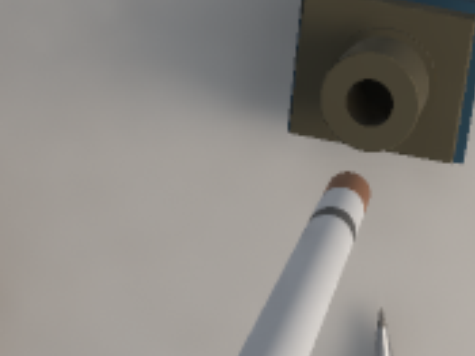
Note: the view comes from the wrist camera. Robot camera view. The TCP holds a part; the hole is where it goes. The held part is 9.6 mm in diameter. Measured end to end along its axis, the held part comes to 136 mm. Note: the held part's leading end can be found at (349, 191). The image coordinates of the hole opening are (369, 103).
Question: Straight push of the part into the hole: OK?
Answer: No. Move the part 1.8 mm right and 14.5 mm toward the top of the picture. Then guide it straight in.
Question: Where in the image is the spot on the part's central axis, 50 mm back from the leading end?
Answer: (315, 265)
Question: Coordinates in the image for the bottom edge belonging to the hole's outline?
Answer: (370, 126)
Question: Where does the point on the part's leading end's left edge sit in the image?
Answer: (332, 191)
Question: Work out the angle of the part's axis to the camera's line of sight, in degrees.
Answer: 17 degrees
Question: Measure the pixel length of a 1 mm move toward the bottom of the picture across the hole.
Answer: 4.2
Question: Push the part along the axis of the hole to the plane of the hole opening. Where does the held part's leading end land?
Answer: (365, 162)
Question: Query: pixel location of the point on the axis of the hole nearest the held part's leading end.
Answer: (353, 126)
